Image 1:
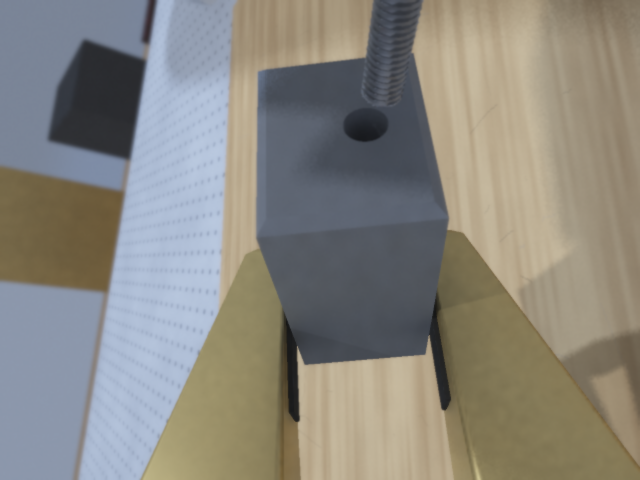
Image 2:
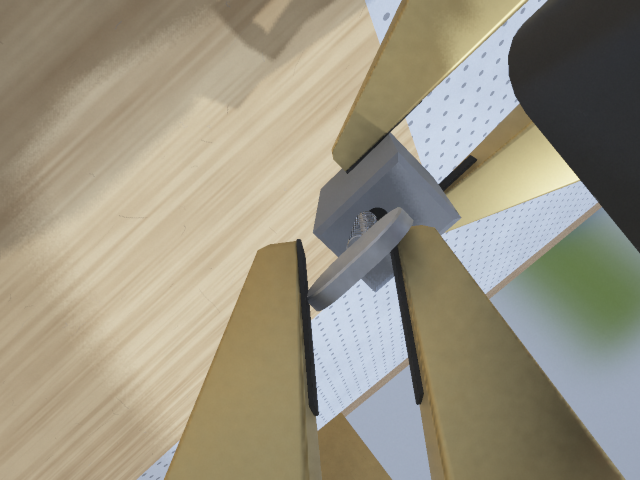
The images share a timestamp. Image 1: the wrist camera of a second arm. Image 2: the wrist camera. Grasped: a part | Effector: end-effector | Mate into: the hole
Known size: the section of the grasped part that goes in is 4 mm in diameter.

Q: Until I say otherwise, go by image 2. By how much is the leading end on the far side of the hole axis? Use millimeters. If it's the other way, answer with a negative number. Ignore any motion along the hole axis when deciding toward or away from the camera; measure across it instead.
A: -0.7

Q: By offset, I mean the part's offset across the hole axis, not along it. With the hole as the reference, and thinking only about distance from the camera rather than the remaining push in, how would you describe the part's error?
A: Closer to the camera than the target

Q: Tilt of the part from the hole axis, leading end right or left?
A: Right

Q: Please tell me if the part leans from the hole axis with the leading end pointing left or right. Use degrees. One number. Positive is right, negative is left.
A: 3

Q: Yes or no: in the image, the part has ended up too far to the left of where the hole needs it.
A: Yes

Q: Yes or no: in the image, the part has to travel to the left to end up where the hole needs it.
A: No

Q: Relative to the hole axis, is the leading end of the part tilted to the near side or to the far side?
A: Far side

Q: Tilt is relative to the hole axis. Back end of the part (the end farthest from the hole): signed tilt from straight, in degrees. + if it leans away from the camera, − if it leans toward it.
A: -7°

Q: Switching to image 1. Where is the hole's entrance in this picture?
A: (365, 124)

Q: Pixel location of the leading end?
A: (381, 93)

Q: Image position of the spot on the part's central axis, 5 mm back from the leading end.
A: (388, 51)

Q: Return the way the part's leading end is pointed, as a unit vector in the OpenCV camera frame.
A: [-0.03, 0.51, 0.86]

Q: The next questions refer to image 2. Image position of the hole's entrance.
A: (377, 219)

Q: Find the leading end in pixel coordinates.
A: (366, 221)

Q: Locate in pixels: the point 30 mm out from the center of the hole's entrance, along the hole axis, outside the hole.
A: (389, 284)

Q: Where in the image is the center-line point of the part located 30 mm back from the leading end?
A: (356, 264)

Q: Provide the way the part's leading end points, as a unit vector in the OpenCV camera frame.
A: [0.13, -0.21, 0.97]

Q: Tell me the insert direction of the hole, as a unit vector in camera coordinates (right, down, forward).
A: [0.05, -0.32, 0.95]

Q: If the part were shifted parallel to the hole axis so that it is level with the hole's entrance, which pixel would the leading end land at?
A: (365, 217)

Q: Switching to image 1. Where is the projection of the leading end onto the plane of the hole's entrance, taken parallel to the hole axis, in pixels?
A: (381, 113)
